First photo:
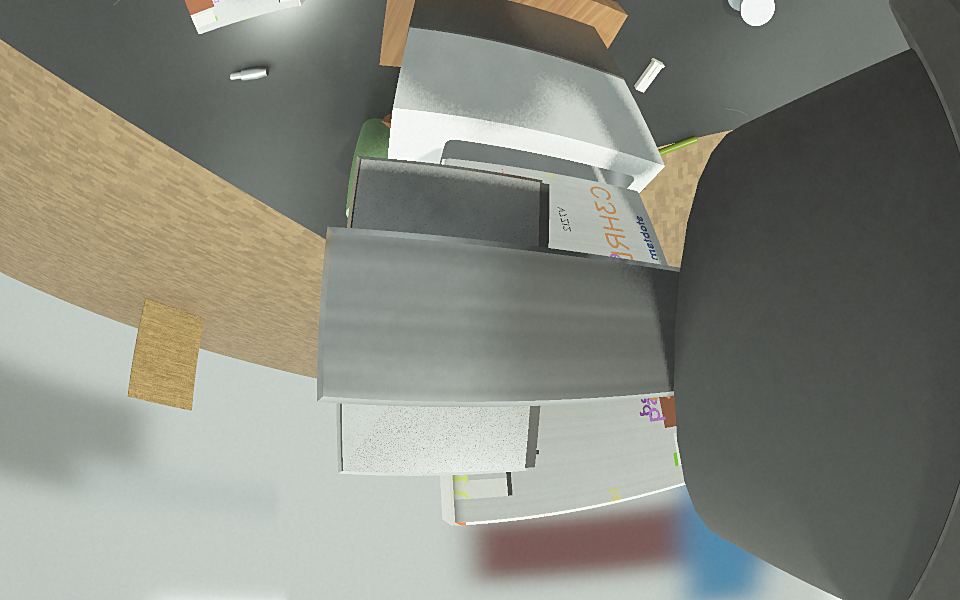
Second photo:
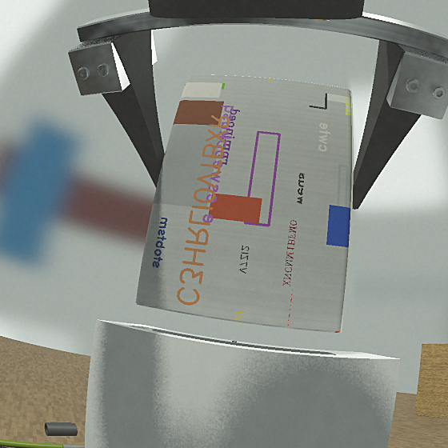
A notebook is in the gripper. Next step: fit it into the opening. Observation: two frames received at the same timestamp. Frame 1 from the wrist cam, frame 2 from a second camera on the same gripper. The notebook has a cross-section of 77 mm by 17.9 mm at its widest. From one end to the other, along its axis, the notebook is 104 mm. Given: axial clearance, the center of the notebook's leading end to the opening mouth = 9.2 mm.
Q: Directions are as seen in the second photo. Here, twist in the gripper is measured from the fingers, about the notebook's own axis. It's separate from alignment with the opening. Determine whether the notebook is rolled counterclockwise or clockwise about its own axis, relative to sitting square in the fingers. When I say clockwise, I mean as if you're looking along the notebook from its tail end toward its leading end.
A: counterclockwise
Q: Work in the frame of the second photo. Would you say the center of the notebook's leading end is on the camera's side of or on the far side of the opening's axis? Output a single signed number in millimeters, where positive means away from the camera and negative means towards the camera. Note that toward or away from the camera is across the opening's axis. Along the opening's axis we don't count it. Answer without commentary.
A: -0.8
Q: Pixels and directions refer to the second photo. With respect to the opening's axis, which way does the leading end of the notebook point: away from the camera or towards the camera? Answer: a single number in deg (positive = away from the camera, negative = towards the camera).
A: 7
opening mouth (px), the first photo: (542, 172)
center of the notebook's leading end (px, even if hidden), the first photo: (544, 189)
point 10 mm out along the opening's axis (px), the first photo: (546, 192)
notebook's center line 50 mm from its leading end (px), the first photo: (571, 311)
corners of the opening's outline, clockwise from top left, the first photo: (446, 138), (637, 177), (613, 203), (436, 174)
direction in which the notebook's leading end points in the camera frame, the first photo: [-0.06, -0.87, 0.48]
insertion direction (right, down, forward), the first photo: [-0.04, -0.93, 0.38]
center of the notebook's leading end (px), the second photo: (236, 319)
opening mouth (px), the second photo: (230, 343)
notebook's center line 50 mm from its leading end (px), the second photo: (253, 193)
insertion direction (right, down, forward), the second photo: [-0.12, 0.95, -0.30]
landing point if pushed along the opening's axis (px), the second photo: (233, 343)
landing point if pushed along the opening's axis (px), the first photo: (540, 171)
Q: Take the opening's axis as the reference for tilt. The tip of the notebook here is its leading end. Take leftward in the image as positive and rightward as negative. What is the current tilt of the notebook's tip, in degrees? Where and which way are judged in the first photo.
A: 3°
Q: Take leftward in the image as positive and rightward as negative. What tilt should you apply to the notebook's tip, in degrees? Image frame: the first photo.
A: -3°
